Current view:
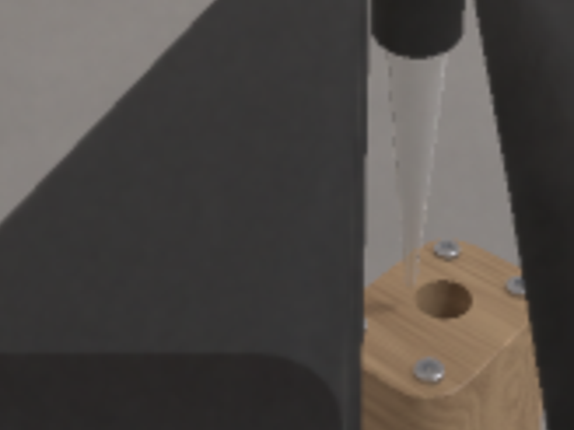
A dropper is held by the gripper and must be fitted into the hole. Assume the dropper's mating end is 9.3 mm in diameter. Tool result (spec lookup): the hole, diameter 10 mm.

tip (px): [410, 283]
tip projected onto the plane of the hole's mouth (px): [410, 311]
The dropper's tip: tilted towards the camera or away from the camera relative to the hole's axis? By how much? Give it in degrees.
14° away
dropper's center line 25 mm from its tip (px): [413, 178]
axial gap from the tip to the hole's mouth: 5.7 mm
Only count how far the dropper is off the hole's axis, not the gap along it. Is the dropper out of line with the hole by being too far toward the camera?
Yes
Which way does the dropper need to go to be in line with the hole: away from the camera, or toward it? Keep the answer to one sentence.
It needs to go away from the camera.
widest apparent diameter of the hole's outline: 58 px
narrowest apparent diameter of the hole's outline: 39 px
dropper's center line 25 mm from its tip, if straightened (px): [410, 152]
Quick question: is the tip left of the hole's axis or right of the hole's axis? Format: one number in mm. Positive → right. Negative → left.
-5.7
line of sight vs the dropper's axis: 38°
